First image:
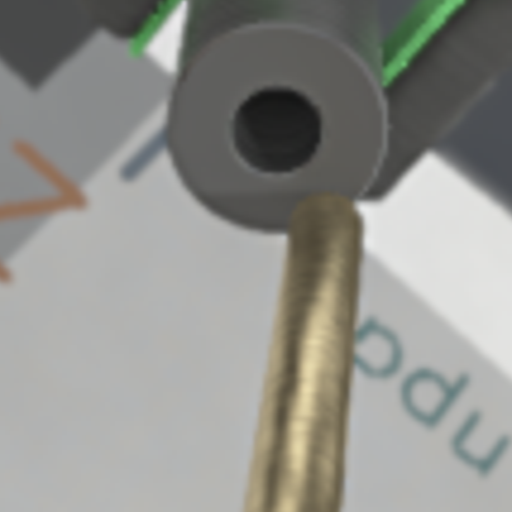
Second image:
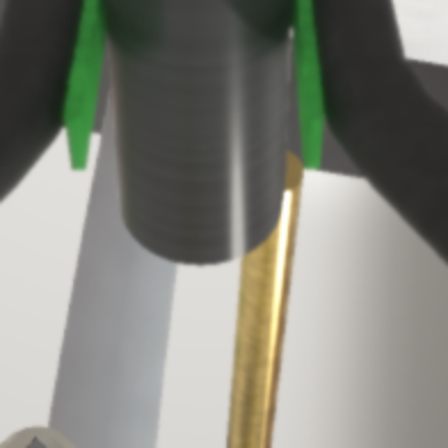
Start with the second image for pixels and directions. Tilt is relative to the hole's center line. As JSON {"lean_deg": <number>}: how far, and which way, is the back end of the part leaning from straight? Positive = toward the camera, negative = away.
{"lean_deg": -2}
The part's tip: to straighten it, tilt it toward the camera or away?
Away, by 2°.
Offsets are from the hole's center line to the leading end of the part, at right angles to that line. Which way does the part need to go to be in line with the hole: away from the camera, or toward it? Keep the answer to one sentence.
It needs to go toward the camera.
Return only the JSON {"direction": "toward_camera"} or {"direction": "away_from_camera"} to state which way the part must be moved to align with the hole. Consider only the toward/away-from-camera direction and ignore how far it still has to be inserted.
{"direction": "toward_camera"}
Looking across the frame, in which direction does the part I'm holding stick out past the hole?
To the right.
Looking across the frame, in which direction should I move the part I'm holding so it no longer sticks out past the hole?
To the left.
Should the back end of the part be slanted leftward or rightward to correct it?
It should be slanted rightward.
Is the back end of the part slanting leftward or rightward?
It slants leftward.
